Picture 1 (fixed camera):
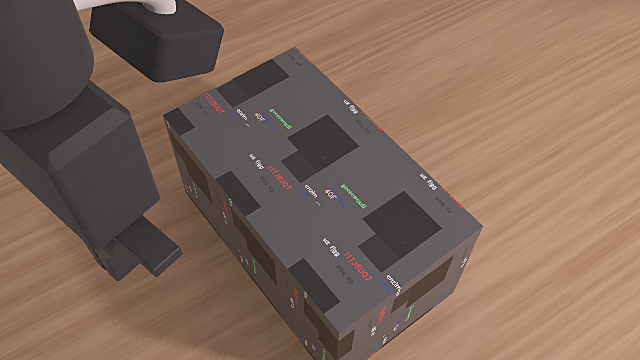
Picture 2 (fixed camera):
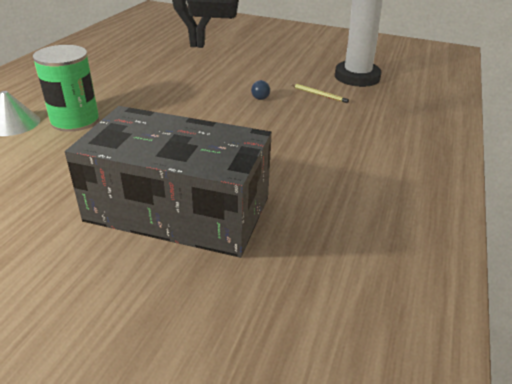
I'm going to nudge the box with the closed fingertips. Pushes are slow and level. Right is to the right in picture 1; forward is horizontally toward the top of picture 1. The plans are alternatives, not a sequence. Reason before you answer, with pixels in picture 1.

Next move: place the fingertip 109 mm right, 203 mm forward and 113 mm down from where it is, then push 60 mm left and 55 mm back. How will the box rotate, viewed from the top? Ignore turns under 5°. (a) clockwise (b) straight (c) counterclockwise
Center of mass: (313, 206)
Path: (331, 104) to (254, 157)
Looking along the push, its line passes 66 mm right of the center of mass.
Pushing on the right turns it counterclockwise.
Answer: c

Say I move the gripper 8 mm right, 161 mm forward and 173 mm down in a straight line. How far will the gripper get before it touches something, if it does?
Path of the gripper's tip: (119, 261) to (213, 186)
Height above the table: 158 mm to -15 mm
After 148 mm, a finger hits the box at (213, 177).
Answer: About 148 mm

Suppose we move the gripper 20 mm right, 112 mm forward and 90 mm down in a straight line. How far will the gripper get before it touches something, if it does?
Path of the gripper's tip: (119, 261) to (208, 177)
Height above the table: 158 mm to 68 mm
After 121 mm, a finger hits the box at (211, 174).
Answer: About 121 mm
